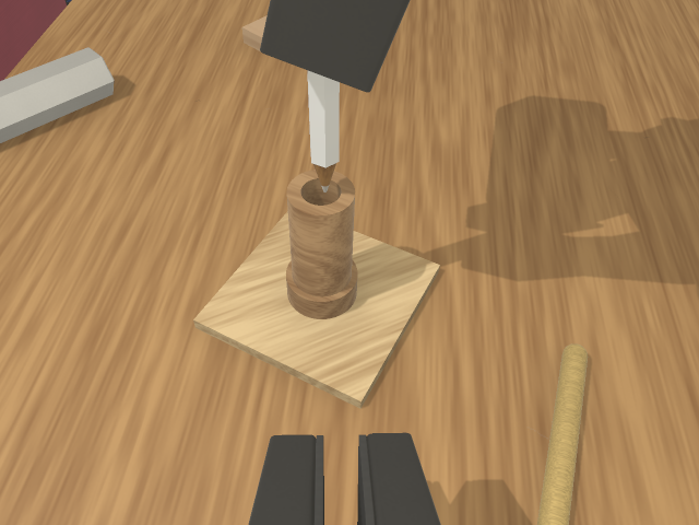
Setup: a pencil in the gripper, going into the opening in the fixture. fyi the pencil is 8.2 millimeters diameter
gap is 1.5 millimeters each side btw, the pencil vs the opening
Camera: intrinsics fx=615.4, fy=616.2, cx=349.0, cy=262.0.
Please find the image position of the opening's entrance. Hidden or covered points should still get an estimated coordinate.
(321, 191)

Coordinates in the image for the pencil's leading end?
(325, 191)

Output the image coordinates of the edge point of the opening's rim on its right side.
(341, 191)

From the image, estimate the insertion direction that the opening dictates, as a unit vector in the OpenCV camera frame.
[-0.03, 0.66, 0.75]

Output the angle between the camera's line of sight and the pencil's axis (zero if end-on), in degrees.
45°

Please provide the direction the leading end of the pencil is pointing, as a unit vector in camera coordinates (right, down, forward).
[-0.02, 0.61, 0.79]

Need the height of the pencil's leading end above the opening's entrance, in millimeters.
0 mm

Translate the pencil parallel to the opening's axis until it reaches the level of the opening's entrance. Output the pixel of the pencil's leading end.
(325, 192)

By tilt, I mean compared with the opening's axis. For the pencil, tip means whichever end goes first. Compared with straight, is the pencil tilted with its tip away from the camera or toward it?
It's tilted with its tip away from the camera.

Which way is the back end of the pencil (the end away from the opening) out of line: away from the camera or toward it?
Toward it

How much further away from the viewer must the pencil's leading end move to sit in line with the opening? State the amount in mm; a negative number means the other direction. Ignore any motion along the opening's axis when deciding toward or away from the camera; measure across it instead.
0

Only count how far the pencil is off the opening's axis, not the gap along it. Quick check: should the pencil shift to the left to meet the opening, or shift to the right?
It should shift to the left.

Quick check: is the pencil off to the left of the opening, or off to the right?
It's off to the right.

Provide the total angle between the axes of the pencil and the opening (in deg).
3°
